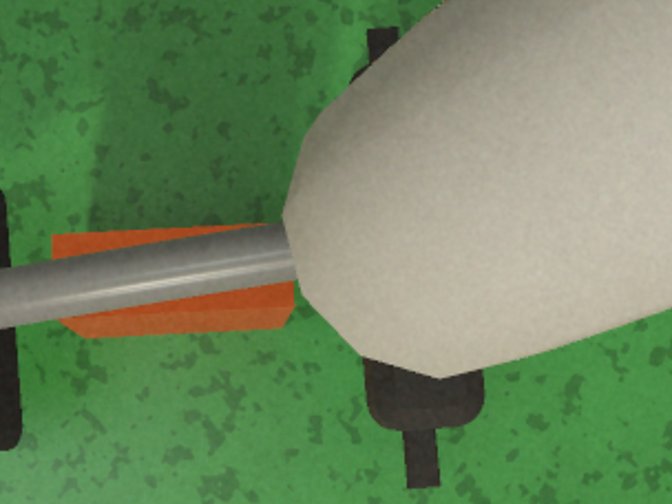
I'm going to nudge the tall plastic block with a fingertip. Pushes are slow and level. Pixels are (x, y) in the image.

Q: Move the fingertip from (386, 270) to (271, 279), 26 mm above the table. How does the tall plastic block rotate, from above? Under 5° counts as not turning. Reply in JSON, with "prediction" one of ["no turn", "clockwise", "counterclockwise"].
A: {"prediction": "no turn"}
